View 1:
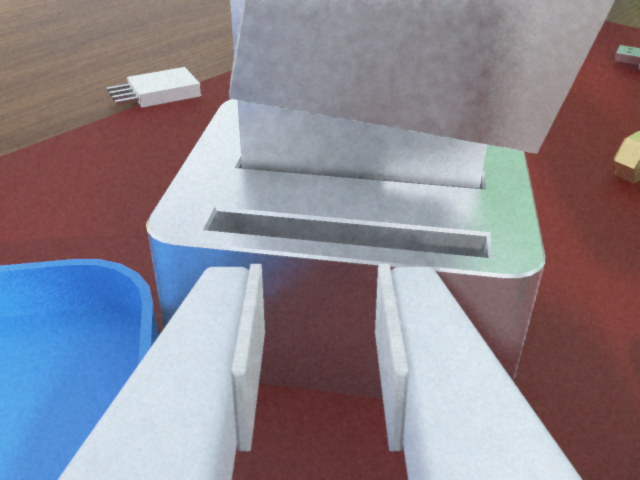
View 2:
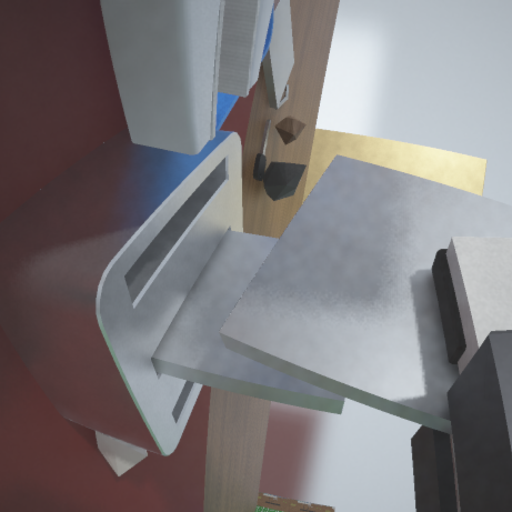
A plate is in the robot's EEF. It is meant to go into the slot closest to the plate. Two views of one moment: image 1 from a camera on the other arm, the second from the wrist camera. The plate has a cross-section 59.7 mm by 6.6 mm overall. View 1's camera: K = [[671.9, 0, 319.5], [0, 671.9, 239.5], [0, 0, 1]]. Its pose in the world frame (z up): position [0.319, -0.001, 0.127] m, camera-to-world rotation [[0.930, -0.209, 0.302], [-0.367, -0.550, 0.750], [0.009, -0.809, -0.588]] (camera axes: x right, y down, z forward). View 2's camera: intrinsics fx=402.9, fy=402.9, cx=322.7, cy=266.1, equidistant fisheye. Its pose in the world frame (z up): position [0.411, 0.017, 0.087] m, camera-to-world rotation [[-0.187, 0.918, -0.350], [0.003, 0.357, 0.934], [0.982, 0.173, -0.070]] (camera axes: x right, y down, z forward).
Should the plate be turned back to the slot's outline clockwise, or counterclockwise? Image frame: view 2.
clockwise
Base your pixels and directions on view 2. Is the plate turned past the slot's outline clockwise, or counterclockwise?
counterclockwise
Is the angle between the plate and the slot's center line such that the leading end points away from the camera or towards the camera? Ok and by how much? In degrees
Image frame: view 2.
Away, 11°
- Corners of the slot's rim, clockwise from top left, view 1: (216, 208), (487, 233), (489, 256), (206, 228)
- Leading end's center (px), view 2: (288, 235)
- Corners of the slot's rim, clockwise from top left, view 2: (227, 156), (227, 179), (134, 304), (126, 276)
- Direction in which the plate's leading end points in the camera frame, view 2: [-0.92, -0.31, 0.24]
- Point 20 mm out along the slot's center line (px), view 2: (257, 227)
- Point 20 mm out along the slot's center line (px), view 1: (349, 150)
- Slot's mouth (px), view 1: (346, 231)
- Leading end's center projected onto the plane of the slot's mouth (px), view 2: (173, 217)
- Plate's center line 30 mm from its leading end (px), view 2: (413, 276)
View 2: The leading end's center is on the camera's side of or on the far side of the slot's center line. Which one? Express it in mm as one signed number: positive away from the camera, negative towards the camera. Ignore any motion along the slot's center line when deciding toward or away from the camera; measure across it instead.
-8.5
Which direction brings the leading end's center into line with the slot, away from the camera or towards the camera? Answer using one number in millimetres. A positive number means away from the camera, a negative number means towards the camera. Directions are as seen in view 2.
8.5
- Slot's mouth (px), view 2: (187, 216)
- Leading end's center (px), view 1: (387, 119)
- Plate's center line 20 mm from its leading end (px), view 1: (422, 16)
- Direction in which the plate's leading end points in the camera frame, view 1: [-0.23, 0.77, 0.60]
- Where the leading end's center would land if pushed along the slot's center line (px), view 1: (378, 245)
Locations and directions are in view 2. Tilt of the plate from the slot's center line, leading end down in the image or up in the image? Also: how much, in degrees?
Up, 8°
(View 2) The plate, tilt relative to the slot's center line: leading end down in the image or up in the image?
Up
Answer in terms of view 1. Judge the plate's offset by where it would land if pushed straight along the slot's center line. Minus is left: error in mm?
7.0 mm
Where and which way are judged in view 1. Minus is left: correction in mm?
-7.0 mm
